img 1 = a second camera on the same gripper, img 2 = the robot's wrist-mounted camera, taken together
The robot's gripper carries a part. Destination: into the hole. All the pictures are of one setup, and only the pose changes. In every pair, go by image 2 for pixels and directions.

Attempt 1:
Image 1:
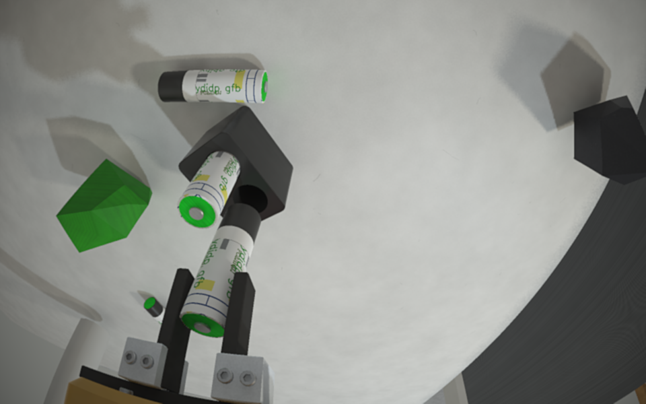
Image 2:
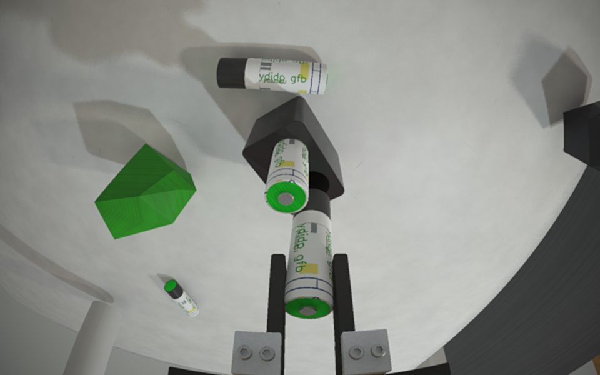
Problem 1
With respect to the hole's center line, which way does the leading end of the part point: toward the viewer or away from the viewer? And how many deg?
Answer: 0°
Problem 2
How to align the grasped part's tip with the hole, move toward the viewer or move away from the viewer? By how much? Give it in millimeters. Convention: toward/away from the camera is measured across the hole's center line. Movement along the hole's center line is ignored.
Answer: Away, 0.1 mm
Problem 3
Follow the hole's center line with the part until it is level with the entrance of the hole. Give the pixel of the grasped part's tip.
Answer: [312, 185]
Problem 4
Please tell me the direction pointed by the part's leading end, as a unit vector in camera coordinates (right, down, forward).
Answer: [0.06, -0.60, 0.80]
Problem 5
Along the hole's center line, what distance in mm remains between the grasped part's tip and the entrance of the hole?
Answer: 17.2 mm

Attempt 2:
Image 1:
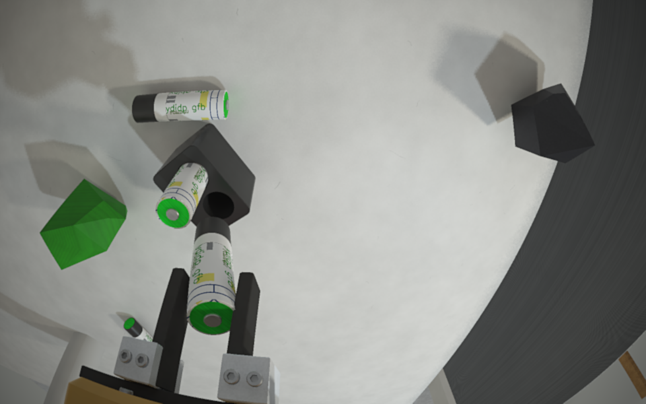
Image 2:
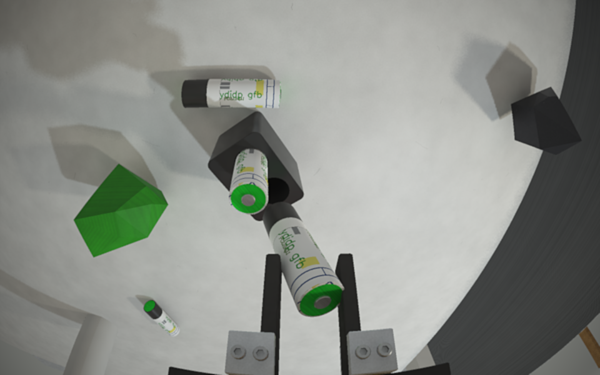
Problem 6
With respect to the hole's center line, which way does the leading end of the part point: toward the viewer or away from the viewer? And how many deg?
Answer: Away, 7°
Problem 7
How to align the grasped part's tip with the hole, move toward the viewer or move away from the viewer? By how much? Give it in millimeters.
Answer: Away, 1.1 mm
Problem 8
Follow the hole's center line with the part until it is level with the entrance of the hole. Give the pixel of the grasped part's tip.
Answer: [277, 189]
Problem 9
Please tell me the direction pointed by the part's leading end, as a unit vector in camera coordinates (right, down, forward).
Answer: [-0.30, -0.40, 0.86]
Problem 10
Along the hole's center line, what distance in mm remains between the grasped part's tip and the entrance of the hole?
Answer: 30.9 mm

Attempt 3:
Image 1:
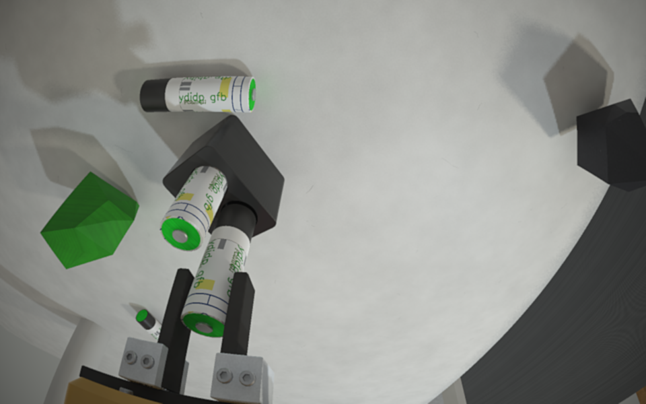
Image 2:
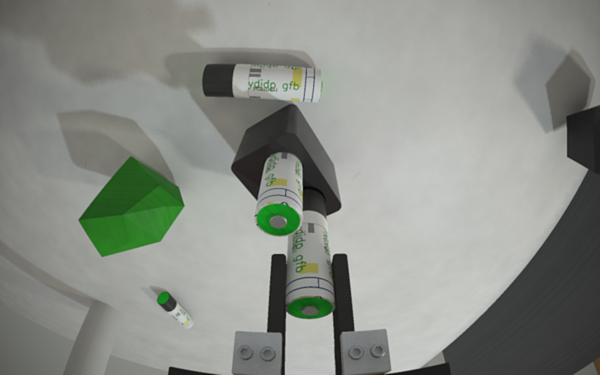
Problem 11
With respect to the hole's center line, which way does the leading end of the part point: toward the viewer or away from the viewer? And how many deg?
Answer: 0°
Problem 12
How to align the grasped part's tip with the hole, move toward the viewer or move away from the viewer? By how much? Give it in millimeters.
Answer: 0.0 mm
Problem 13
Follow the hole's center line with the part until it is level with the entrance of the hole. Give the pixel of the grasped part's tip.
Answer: [307, 201]
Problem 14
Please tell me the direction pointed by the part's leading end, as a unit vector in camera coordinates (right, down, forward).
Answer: [0.00, -0.59, 0.81]
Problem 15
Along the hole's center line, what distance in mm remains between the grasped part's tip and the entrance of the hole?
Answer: 1.9 mm

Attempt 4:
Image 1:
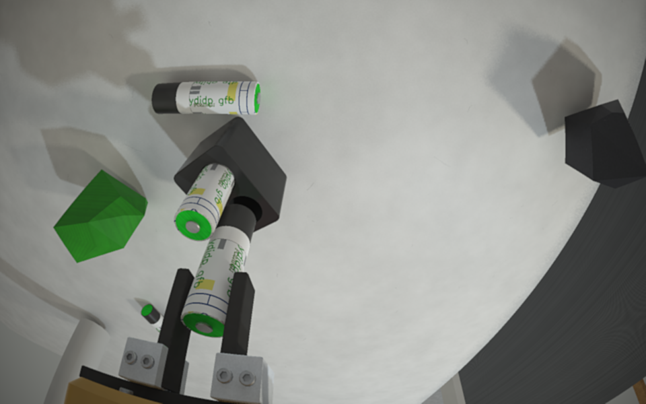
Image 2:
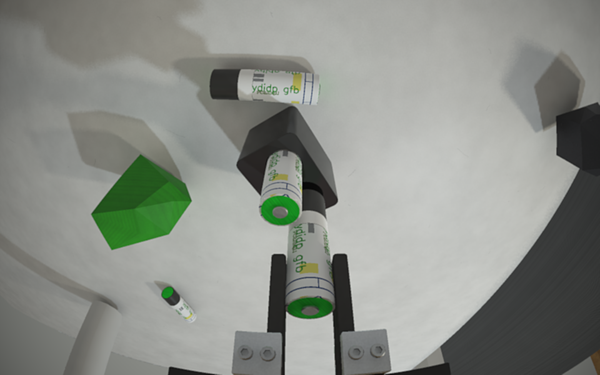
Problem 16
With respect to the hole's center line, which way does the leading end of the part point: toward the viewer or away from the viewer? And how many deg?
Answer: 0°
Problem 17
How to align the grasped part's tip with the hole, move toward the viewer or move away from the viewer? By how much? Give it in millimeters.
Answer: Away, 6.0 mm
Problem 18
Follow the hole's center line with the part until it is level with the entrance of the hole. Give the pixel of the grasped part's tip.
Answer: [306, 188]
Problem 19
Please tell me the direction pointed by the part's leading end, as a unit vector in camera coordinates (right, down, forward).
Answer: [0.00, -0.59, 0.81]
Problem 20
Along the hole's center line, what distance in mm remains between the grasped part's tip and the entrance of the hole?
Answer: 15.0 mm
